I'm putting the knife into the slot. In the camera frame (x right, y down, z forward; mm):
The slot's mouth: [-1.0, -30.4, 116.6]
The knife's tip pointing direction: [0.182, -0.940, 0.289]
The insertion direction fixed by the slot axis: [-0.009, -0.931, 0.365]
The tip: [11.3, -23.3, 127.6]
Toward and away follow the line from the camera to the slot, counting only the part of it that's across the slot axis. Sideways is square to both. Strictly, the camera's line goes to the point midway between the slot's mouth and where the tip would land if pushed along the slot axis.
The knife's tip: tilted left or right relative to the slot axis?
right
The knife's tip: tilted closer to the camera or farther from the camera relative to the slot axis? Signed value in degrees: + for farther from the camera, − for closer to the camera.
-4
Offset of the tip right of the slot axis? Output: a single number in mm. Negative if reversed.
11.6
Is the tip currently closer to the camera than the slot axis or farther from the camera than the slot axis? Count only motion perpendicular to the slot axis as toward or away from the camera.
farther
